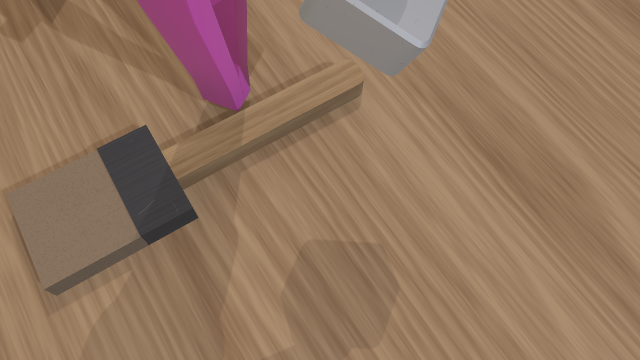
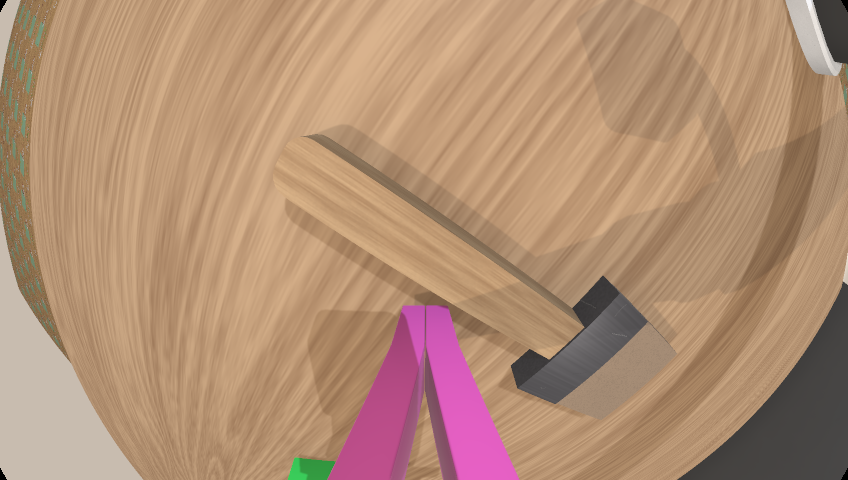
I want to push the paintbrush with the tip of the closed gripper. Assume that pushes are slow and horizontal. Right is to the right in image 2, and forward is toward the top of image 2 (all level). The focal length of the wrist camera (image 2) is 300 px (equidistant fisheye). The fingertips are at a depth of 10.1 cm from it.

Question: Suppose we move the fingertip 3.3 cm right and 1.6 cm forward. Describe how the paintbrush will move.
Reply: It slides, and turns clockwise by about 20° (seen from above).

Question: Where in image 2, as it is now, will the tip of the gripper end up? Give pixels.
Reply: (524, 291)

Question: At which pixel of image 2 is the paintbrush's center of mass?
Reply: (563, 335)
